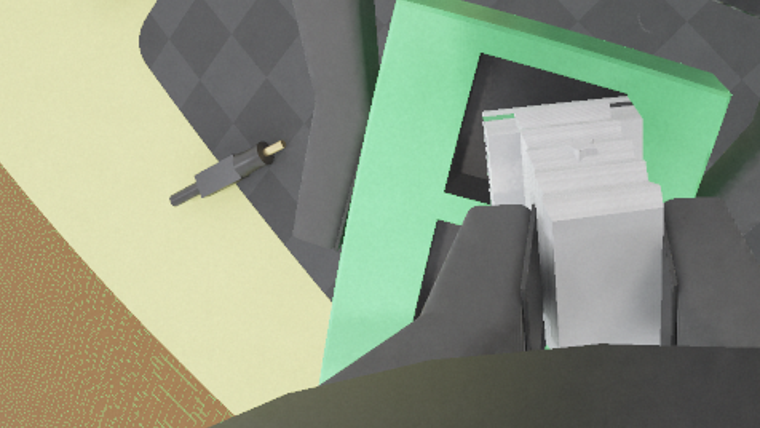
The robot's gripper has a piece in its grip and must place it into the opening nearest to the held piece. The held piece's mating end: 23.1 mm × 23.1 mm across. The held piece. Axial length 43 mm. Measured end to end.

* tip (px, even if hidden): (553, 154)
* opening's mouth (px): (533, 143)
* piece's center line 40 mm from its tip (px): (604, 286)
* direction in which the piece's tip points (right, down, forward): [-0.19, -0.48, 0.86]
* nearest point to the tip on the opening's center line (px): (533, 148)
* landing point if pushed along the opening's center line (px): (553, 150)

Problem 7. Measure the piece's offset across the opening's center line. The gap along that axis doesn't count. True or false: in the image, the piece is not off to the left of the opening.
True

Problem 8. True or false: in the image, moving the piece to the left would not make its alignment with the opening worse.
True

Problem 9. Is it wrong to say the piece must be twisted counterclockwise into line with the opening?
Yes

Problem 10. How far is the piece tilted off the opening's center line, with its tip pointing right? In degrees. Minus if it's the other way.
-9.5

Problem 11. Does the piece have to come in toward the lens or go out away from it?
in

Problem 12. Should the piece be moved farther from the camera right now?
No

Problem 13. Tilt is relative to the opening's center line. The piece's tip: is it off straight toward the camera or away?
Toward, by 7.3°.

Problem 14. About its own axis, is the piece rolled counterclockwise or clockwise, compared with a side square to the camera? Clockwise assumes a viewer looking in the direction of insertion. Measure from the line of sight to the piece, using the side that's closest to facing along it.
clockwise
